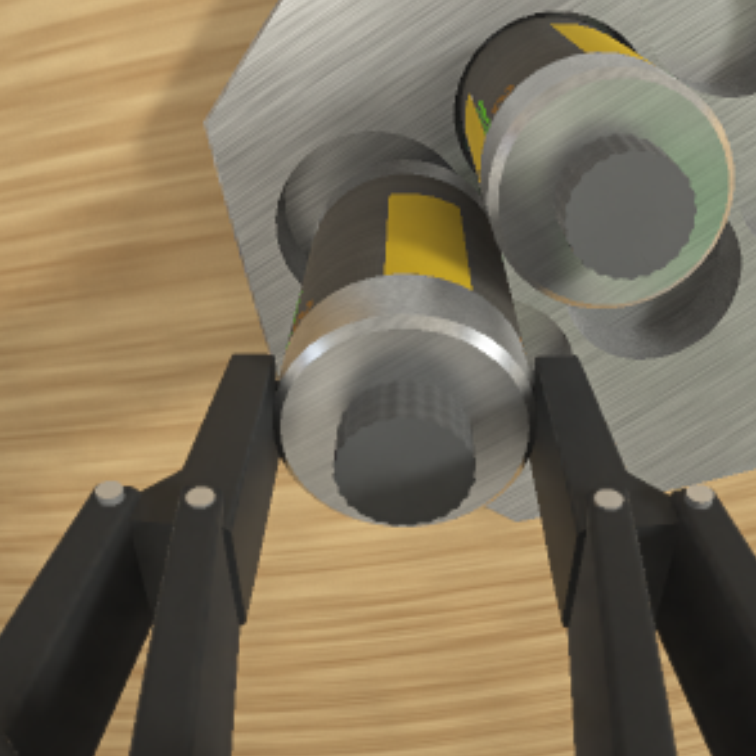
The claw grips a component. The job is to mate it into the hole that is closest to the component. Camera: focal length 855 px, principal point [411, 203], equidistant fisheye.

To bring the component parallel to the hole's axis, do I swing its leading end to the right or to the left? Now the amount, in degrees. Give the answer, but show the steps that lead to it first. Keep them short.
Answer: Leading end at [405, 243]
50 mm back along its center line: [405, 326]
If it were straight, that would be at [407, 321]
The difference has a component of 1.7 px to the left
At about 4.12 px/mm, that's 1.7 / 4.12 = 0.4 mm
Its back end leans asin(0.4 / 50) = 0° that way
Answer: 0 degrees
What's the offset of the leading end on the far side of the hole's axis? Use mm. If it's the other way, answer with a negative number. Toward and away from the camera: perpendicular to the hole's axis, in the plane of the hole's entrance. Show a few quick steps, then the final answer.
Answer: Leading end at [405, 243], hole at [374, 227]
Gap along the axis ≈ 0.9 mm
Pushed straight in, it lands at [405, 242]
Its miss has a component of 13.8 px further from the camera
Scale that way ≈ 3.14 px/mm
Offset = 13.8 / 3.14 = 4.4 mm
Answer: 4.4
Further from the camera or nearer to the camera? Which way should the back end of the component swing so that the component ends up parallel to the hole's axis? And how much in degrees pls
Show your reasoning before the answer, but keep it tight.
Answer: If it were straight, the component would be seen about 22° from end-on
It's seen about 24° from end-on
Its back end leans 24 - 22 = 2° further from the camera, so its leading end points nearer to the camera
Answer: 2 degrees nearer
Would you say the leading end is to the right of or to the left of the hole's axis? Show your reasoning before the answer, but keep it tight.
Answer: Leading end at [405, 243], hole at [374, 227]
Gap along the axis ≈ 0.9 mm
Pushed straight in, it lands at [405, 242]
Its miss has a component of 32.2 px to the right
Scale that way ≈ 3.38 px/mm
Offset = 32.2 / 3.38 = 9.5 mm
Answer: Right
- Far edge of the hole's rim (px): [372, 315]
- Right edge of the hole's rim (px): [472, 230]
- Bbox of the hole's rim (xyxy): [275, 131, 472, 315]
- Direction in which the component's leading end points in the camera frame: [0.00, -0.36, 0.93]
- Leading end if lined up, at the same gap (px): [373, 228]
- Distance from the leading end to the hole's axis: 10.5 mm
